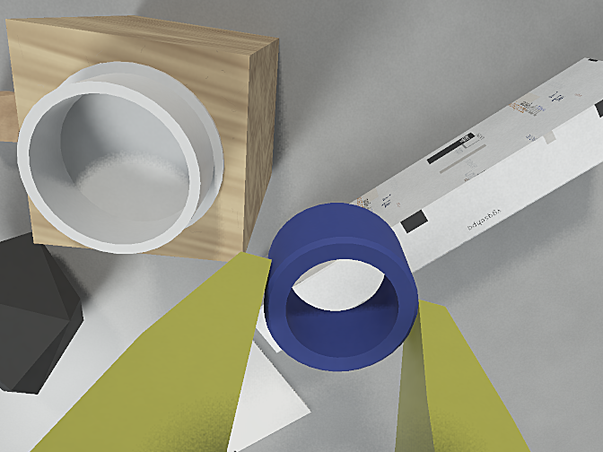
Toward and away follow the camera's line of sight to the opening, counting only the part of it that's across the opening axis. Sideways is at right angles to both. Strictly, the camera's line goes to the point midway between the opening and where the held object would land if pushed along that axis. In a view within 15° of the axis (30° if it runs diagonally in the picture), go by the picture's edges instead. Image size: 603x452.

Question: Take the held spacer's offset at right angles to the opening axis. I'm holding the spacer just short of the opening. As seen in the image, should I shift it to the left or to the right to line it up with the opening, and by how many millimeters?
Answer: To the left, 45 mm
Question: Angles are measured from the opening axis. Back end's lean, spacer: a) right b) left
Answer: a
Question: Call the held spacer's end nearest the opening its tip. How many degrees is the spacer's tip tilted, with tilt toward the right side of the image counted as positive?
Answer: -4°
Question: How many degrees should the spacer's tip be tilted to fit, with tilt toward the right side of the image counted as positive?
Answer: 4°
